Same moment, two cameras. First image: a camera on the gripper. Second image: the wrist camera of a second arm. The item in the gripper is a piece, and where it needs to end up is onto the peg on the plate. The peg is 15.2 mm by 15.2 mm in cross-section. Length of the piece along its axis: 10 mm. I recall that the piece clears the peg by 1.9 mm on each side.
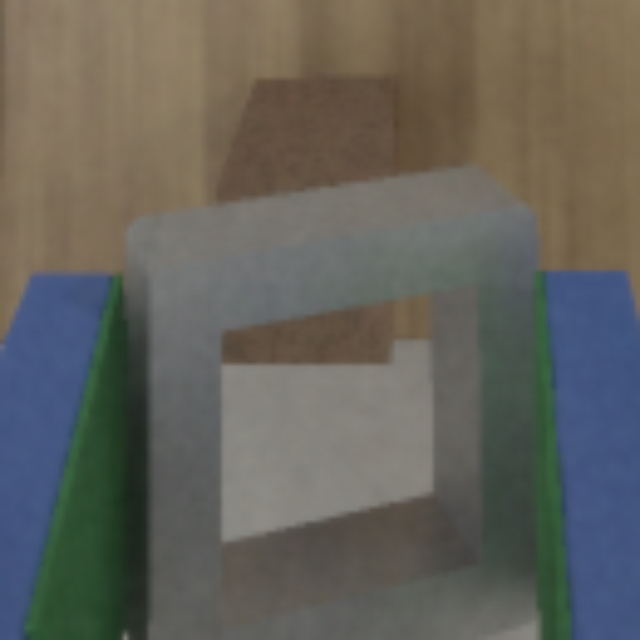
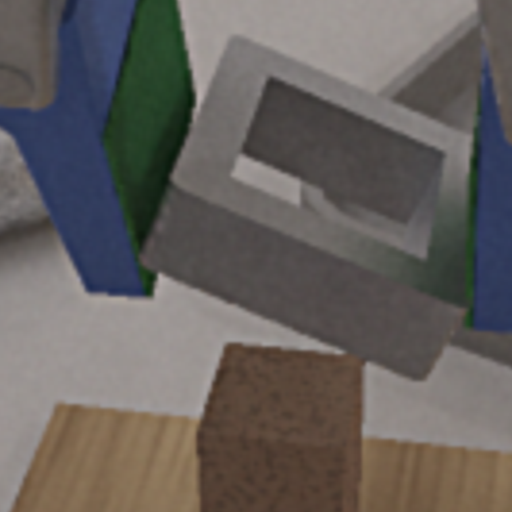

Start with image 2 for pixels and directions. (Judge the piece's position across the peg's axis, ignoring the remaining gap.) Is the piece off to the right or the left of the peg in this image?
The right
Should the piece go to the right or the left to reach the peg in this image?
The left
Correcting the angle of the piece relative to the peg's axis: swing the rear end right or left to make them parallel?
left
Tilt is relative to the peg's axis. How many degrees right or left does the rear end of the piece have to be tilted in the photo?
21° left.
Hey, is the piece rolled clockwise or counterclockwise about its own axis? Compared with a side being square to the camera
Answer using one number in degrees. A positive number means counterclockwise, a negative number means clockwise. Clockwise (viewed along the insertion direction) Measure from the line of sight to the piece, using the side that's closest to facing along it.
+6
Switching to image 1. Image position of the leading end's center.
[314, 386]
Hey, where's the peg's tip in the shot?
[304, 273]
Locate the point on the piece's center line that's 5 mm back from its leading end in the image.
[334, 418]
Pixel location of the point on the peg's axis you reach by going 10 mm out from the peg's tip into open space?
[293, 328]
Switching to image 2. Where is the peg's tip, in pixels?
[282, 393]
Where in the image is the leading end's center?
[306, 240]
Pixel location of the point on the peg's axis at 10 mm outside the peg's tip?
[282, 316]
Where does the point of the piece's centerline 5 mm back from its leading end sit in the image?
[325, 201]
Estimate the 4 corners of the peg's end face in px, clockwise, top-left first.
[225, 341], [365, 356], [344, 449], [196, 432]
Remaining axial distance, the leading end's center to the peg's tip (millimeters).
19.3 mm
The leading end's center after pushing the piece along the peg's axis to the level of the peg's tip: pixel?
[305, 395]
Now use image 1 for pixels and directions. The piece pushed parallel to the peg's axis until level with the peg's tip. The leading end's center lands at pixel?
[331, 271]
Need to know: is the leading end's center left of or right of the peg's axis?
right
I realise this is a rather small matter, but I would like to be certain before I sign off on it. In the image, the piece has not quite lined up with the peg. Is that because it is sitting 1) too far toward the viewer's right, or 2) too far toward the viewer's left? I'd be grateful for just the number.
1
